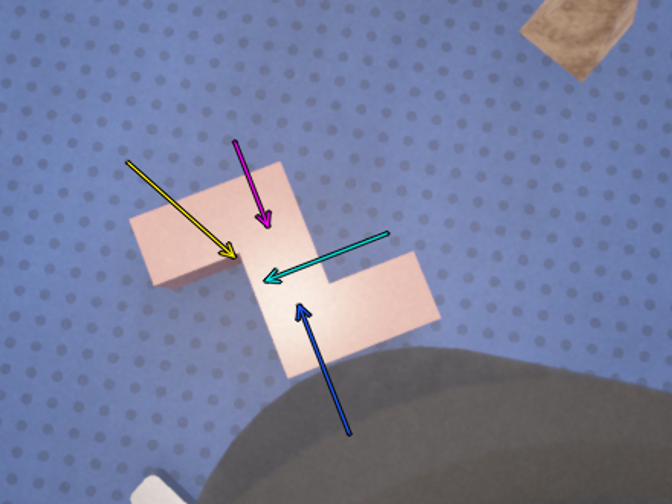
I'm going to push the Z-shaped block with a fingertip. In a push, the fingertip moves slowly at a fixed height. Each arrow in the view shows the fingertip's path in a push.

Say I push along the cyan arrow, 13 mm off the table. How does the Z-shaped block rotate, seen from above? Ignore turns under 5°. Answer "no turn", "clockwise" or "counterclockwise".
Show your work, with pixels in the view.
The push goes from (387, 233) to (266, 280).
In the view, it goes mostly left.
The center of mass is at (284, 271).
The push's line passes through the center of mass.
Pushing left, through the center of mass, slides it with almost no turn.
Answer: no turn
